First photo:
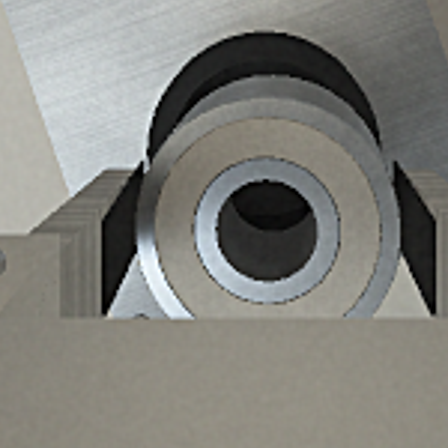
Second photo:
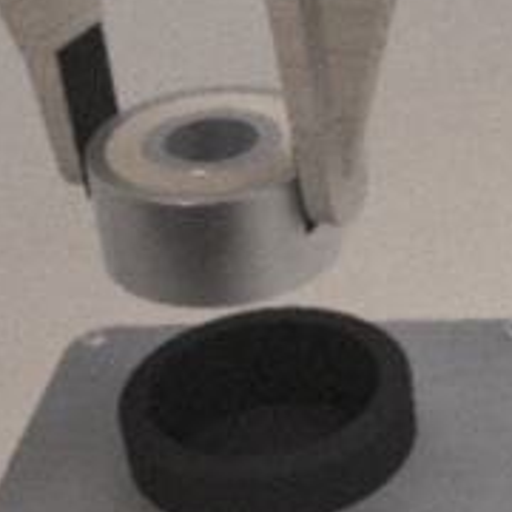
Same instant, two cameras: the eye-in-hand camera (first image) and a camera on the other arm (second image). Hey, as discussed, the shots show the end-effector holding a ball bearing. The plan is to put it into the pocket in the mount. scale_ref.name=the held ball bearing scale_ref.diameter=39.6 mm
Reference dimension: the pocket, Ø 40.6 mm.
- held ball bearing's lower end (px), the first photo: (272, 188)
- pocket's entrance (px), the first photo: (263, 153)
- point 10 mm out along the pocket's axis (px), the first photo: (263, 166)
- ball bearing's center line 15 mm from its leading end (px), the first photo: (267, 221)
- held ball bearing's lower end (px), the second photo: (223, 241)
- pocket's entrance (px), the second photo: (263, 385)
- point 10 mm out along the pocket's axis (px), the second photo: (255, 337)
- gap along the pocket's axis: 29.5 mm
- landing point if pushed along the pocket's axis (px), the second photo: (249, 389)
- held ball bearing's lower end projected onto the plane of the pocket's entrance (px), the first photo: (271, 145)

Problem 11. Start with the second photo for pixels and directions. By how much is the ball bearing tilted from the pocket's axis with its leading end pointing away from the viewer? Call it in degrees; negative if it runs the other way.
1

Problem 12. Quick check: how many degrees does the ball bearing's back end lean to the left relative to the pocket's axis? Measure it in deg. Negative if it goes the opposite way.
-3

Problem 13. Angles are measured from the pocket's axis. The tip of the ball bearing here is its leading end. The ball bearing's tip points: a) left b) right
a

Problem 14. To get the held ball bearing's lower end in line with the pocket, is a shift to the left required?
no

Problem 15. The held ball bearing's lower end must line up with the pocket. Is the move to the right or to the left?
right

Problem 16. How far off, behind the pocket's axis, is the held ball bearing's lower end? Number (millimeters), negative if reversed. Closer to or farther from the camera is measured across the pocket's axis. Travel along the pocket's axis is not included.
-0.5

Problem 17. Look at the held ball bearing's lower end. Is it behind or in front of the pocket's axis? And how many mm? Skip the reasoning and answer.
in front, 0.5 mm

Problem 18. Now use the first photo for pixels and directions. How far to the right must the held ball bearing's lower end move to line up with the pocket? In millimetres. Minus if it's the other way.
-1.7

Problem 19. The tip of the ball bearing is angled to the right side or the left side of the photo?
It is angled to the right side.

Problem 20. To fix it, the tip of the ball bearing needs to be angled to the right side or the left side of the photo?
It needs to be angled to the left side.
